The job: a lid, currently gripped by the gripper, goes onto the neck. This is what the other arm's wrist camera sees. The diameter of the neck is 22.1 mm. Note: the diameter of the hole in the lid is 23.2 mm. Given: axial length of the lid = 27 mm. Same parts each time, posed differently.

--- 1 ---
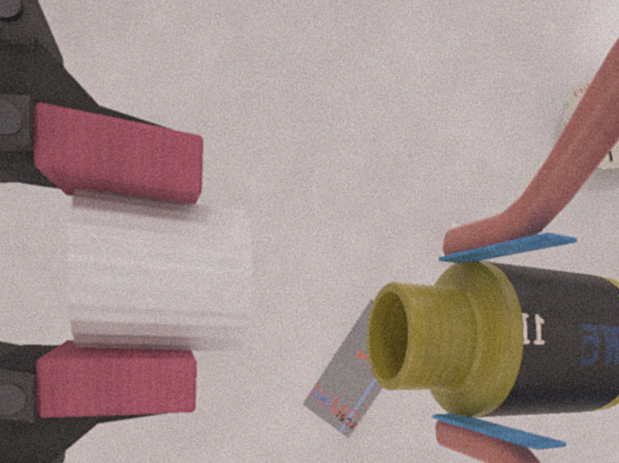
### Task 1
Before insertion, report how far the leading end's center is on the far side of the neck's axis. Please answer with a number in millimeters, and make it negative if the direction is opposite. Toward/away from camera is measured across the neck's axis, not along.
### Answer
14.3
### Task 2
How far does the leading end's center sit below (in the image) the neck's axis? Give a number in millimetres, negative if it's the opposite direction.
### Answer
-9.0
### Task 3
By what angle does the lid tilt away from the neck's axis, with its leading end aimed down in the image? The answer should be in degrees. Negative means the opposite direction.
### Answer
0
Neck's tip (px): (387, 336)

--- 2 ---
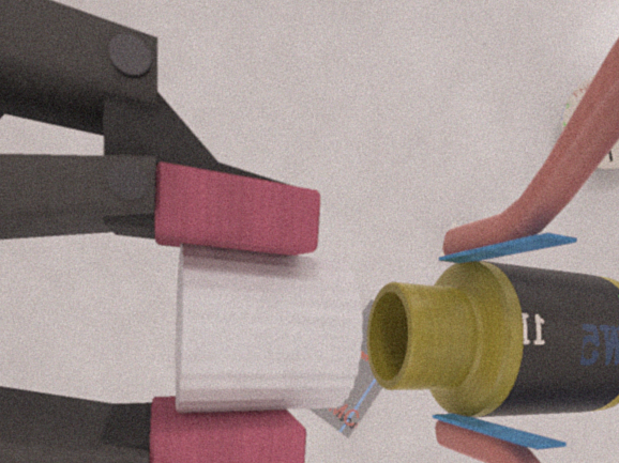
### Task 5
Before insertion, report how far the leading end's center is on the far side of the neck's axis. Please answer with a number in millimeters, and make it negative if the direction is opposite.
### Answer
-0.1
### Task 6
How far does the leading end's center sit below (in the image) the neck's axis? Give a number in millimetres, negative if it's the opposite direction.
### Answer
0.0
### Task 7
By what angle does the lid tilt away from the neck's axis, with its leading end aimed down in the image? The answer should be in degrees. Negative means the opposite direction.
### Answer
0
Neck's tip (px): (387, 336)

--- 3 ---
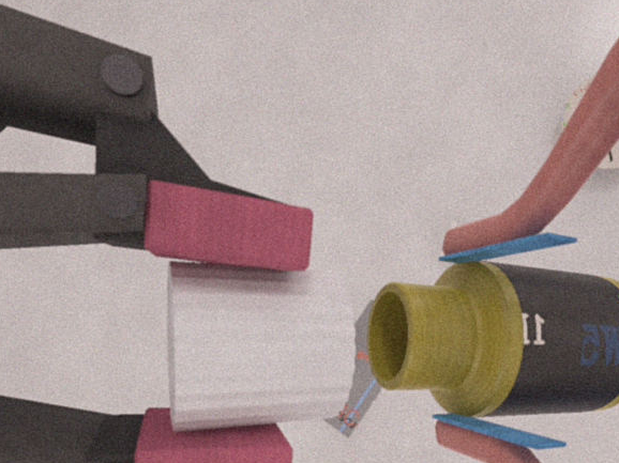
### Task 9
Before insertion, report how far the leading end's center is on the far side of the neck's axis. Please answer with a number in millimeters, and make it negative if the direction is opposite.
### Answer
0.3
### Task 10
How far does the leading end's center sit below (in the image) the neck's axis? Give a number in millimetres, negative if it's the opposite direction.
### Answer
2.0
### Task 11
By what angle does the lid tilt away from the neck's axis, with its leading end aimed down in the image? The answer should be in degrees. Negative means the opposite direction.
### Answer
-2
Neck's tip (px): (387, 336)

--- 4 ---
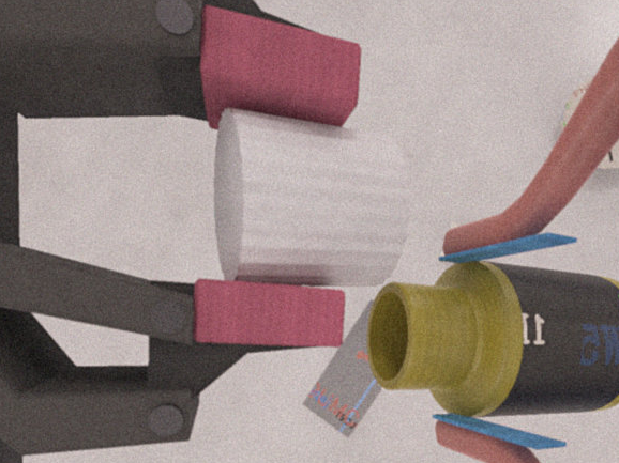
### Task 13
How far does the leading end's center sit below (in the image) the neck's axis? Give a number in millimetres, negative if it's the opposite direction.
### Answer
-23.7
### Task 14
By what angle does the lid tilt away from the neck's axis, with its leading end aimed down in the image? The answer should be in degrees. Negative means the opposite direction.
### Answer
-4
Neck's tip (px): (387, 336)

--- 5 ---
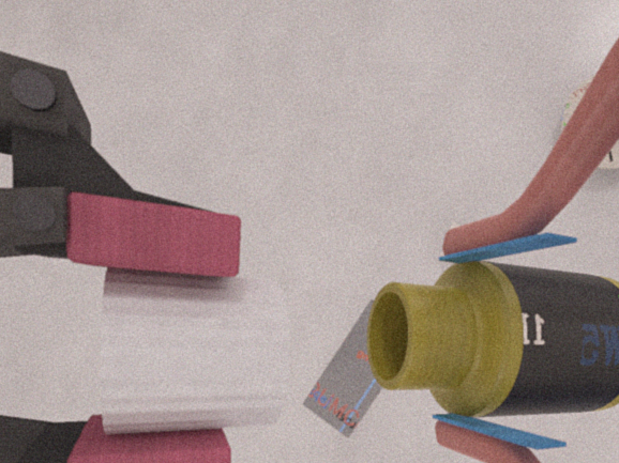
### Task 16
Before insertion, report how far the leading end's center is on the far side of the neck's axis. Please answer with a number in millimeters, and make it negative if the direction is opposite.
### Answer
6.3
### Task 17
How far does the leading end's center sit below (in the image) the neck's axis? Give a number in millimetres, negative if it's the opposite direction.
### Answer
3.9
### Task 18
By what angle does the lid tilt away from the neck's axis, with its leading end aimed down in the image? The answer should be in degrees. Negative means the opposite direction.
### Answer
0
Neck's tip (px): (387, 336)

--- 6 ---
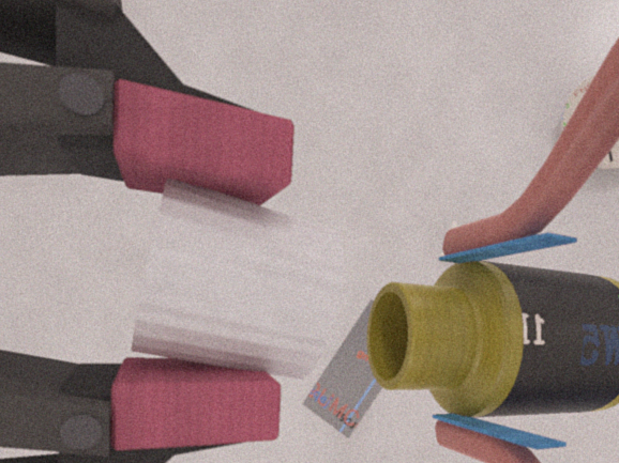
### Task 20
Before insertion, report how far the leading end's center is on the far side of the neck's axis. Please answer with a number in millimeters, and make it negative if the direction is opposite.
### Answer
-1.4
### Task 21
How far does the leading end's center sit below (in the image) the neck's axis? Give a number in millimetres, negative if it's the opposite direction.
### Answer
-5.4
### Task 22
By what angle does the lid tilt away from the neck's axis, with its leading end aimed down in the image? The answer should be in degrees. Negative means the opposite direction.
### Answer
10
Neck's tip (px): (387, 336)

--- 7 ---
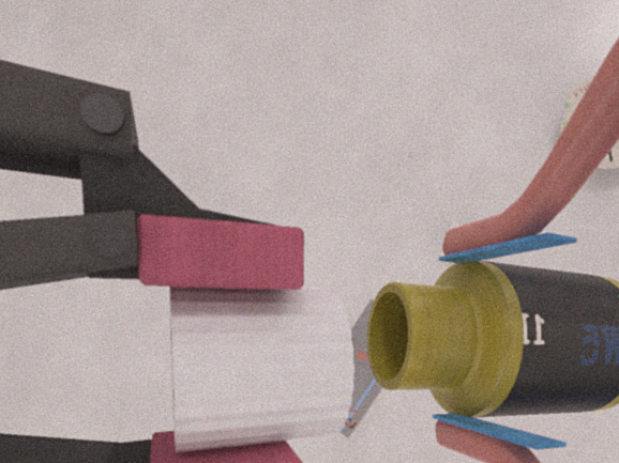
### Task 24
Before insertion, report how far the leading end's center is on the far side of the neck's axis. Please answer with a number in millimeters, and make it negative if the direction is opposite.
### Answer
0.7
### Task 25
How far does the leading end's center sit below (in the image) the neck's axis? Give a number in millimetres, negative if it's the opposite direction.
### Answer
5.3
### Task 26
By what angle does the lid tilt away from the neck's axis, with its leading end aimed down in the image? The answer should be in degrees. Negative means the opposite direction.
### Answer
-3
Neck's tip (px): (387, 336)

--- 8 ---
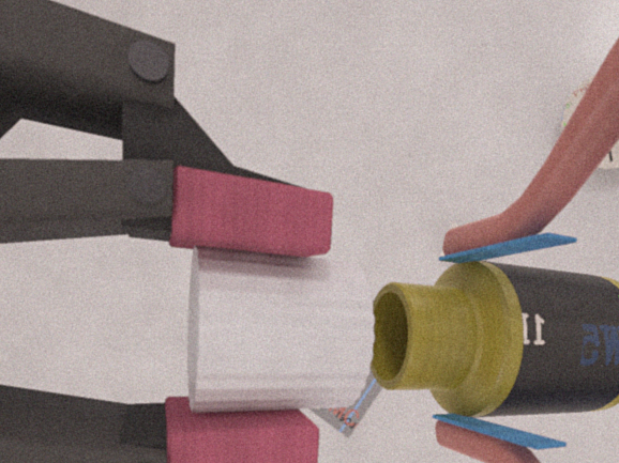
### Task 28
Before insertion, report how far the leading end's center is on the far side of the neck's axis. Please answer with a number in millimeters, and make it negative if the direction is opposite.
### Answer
0.0
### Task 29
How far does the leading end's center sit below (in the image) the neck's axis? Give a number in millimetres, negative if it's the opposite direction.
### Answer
0.0
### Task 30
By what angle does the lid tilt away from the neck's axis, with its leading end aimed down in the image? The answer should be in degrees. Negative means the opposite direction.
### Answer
0
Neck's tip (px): (387, 336)
